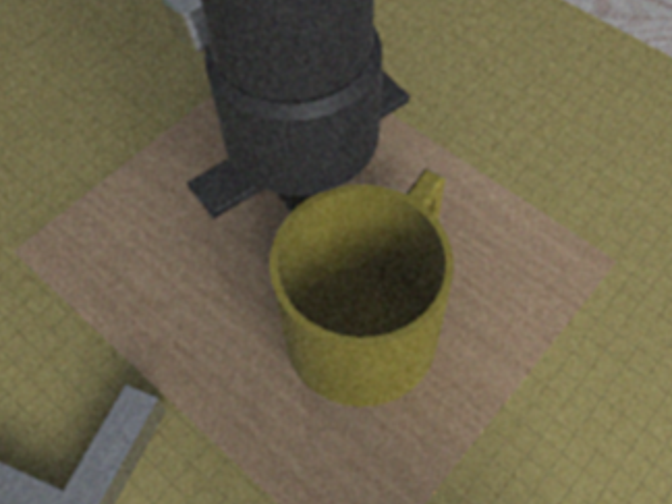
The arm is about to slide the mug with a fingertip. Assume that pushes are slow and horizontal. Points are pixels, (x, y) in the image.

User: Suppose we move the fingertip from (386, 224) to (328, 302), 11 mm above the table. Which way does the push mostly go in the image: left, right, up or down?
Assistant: down

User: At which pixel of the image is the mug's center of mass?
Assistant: (367, 296)

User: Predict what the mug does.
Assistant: It slides, and turns counterclockwise by about 30° (seen from above).
